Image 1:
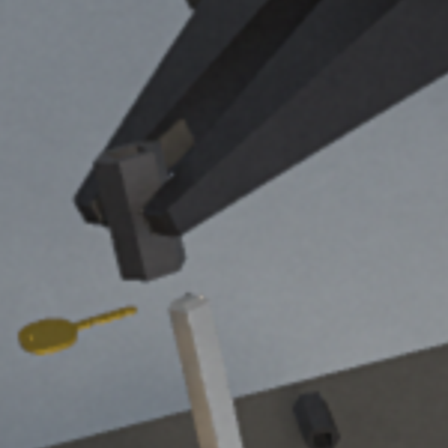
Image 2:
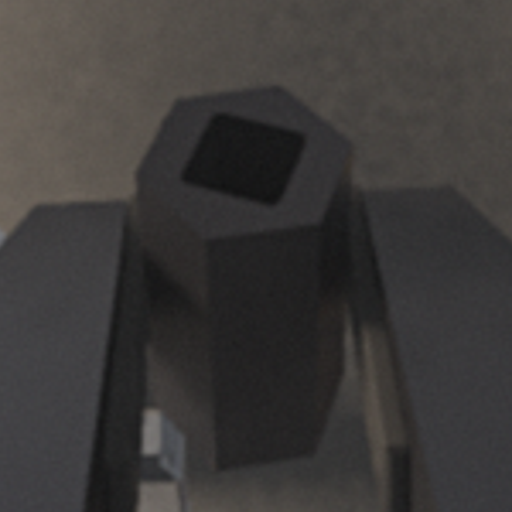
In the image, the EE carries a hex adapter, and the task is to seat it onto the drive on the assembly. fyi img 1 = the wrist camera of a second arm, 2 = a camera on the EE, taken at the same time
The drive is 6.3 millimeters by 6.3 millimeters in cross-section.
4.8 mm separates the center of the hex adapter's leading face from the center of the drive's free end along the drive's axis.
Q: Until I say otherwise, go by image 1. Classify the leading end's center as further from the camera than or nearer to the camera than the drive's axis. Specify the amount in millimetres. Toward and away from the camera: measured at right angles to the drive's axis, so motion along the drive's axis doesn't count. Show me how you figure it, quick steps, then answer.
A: Image 1: leading end at [154, 269], drive at [187, 297]
Image 2: leading end at [249, 392], drive at [137, 434]
Let g be the gap along the axis, d the offset away from image 1's camera, and s the offset to the right in image 1
s ≈ -5.2 mm
In image 1 it looks 7.0 mm out along the axis: 0.94 g + 0.35 d = 7.0
In image 2 it looks 1.7 mm out along the axis: 0.57 g - 0.58 d - 0.58 s = 1.7
Solving: g = 4.8 mm, d = 7.0 mm
=> 7.0 mm further
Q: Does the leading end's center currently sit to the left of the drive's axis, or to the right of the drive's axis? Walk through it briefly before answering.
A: Leading end at [154, 269], drive at [187, 297]
Gap along the axis ≈ 4.8 mm
Pushed straight on, it lands at [159, 291]
Its miss has a component of 25.9 px to the left
Scale that way ≈ 5.0 px/mm
Offset = 25.9 / 5.0 = 5.2 mm
=> left
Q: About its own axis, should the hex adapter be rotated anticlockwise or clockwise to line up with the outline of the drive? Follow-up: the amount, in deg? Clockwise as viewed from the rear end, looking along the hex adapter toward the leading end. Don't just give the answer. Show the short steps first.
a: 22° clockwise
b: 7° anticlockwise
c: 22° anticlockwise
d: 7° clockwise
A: Across its leading end, its midline runs from [123, 280] to [184, 259]
Matched to the drive, that would run from [129, 282] to [178, 257]
So it's rolled about 22° clockwise
=> c
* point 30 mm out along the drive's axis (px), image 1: [155, 154]
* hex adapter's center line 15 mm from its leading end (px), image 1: [137, 199]
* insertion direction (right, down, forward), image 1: [0.18, 0.88, 0.43]
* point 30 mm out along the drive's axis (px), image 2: [103, 158]
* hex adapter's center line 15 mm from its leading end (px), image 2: [247, 259]
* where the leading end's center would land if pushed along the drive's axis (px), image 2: [251, 431]
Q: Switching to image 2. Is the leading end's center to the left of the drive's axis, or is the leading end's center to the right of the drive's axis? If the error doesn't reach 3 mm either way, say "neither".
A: right
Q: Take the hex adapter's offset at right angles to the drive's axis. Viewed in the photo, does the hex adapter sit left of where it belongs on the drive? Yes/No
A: No
